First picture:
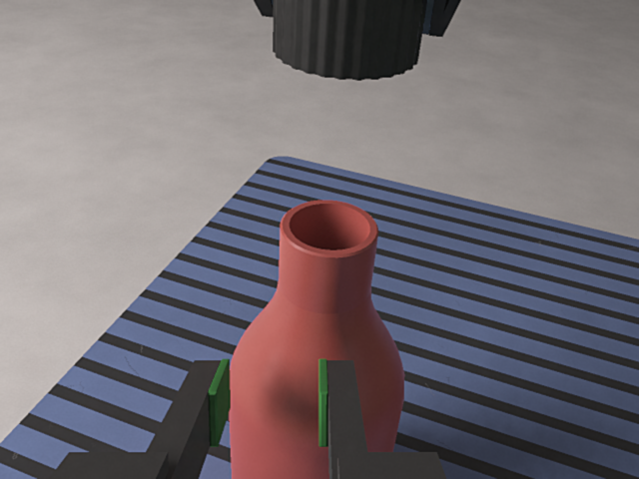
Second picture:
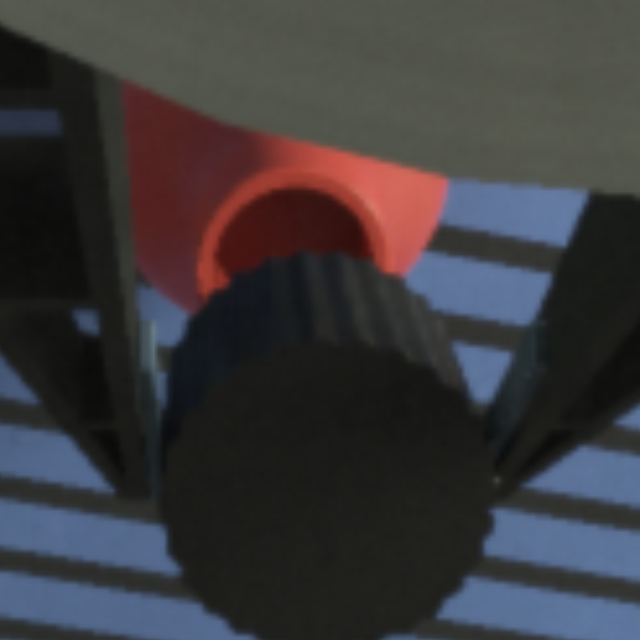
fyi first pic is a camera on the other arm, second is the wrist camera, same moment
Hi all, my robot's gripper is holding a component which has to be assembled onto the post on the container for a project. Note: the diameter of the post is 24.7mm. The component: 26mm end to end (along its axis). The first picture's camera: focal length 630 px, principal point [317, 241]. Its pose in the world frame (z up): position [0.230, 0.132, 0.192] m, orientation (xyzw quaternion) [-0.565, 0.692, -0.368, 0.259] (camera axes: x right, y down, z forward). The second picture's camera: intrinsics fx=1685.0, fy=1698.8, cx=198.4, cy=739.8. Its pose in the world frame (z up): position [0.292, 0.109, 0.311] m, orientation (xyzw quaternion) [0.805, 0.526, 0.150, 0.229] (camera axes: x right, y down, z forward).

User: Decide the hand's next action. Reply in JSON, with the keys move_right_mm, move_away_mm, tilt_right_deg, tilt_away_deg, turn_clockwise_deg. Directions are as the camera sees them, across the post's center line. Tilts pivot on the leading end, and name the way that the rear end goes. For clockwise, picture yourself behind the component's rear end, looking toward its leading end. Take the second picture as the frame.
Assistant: {"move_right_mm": 0.3, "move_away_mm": -0.3, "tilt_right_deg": 0, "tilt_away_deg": 0, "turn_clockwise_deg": 0}
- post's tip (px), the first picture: [329, 225]
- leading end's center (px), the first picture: [345, 51]
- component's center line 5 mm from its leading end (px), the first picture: [347, 27]
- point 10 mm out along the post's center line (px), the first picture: [332, 191]
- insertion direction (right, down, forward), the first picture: [-0.06, 0.80, 0.59]
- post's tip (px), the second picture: [293, 269]
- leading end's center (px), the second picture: [311, 399]
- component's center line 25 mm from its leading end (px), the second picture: [327, 499]
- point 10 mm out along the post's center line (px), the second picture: [297, 294]
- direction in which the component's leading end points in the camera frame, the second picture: [0.00, -0.53, 0.85]
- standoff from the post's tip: 44.1 mm
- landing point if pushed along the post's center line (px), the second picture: [291, 272]
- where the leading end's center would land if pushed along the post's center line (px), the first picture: [330, 225]
